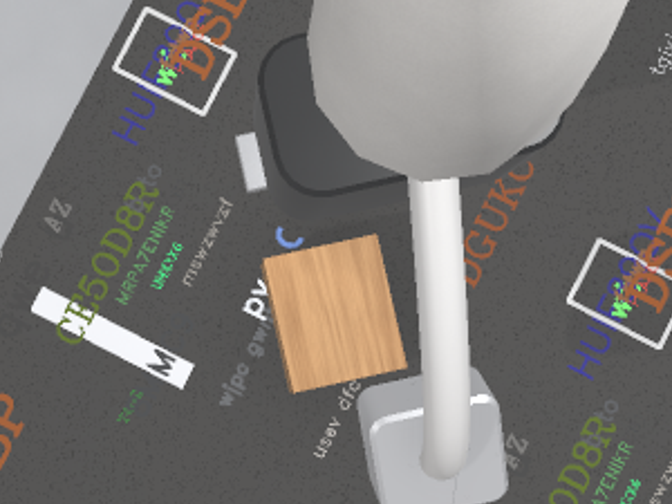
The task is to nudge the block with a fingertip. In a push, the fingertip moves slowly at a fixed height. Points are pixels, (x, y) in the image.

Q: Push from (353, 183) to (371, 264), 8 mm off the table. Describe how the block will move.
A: It slides, and turns clockwise by about 10° (seen from above).
